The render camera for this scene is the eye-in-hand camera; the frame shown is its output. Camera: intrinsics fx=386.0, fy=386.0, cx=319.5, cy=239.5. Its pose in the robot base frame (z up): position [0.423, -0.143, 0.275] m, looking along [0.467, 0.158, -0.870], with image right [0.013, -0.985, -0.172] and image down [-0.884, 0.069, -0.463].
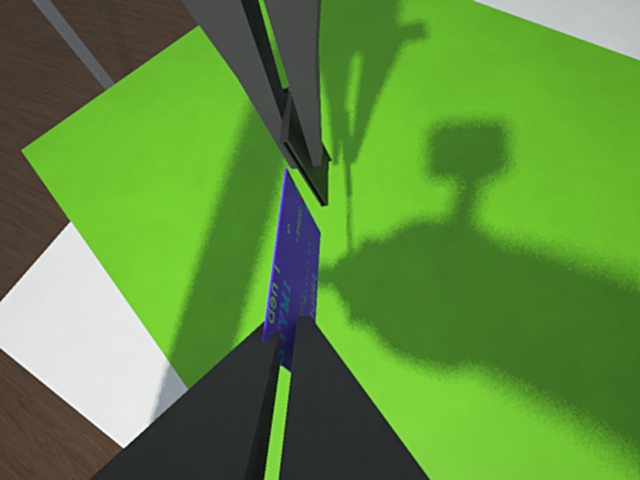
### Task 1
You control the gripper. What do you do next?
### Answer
Swing the held component's tail end 3° to the far side, pivoting on its tip. Twist it 4° counterclockwise, as seen from its tail end. Then guide it straight in.
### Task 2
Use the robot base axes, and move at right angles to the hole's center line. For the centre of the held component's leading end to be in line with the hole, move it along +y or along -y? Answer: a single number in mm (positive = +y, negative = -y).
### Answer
0.0
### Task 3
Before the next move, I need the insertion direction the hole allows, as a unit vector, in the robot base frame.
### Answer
[1.00, 0.00, -0.05]
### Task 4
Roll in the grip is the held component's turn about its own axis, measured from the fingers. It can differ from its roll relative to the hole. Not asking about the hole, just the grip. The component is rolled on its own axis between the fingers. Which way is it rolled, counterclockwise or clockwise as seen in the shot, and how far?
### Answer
Counterclockwise, 19°
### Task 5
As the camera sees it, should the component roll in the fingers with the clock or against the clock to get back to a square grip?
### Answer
with the clock
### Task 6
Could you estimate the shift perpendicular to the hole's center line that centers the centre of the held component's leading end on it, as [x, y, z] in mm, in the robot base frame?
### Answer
[0.0, 0.0, -0.1]
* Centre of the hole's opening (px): (306, 177)
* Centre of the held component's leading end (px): (305, 203)
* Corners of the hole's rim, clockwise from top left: (283, 143), (286, 142), (325, 204), (322, 205)
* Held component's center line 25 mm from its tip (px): (301, 243)
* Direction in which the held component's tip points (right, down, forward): [0.05, -0.83, 0.55]
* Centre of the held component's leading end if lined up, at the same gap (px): (305, 203)
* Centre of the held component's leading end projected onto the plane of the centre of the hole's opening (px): (306, 177)
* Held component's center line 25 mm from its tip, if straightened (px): (302, 244)
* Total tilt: 3°
